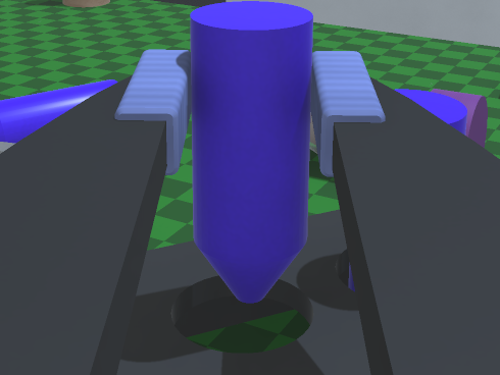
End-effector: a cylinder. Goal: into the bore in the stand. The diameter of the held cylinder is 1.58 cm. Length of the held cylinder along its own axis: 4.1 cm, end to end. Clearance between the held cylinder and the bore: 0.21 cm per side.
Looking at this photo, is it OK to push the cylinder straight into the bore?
Yes. It's lined up and straight, so push it straight in.
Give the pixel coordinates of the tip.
x=249, y=295
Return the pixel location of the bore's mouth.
x=242, y=310
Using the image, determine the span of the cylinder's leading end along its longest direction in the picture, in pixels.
29
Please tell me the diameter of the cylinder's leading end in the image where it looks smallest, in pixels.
15
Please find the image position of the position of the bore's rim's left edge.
x=171, y=309
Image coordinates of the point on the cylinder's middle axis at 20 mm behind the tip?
x=250, y=164
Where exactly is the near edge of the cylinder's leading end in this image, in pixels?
x=249, y=303
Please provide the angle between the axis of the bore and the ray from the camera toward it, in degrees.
57.3
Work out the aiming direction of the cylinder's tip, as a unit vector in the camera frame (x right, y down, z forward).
[0.00, 0.96, 0.29]
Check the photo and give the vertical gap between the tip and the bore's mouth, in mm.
1.5
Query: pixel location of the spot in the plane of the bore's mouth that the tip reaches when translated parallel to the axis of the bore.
x=249, y=304
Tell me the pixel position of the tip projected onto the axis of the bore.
x=242, y=300
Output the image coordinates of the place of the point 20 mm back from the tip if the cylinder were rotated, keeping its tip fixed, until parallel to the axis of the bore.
x=250, y=165
